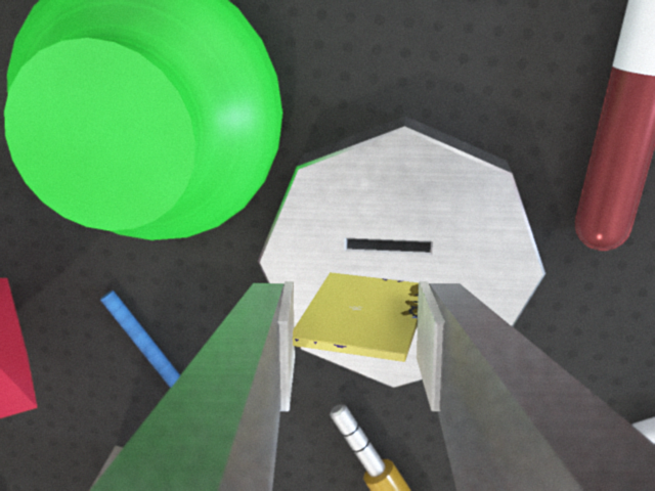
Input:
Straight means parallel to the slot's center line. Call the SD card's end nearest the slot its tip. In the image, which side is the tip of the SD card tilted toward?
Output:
Right
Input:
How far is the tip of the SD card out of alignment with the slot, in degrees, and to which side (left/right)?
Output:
9 degrees, right
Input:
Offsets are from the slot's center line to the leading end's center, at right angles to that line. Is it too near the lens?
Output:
Yes
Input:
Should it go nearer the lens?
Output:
No
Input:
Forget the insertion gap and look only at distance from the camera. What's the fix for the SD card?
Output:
Move it away from the camera.
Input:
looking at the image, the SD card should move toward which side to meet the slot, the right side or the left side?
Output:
the right side
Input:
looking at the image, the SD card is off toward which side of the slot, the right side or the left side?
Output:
the left side
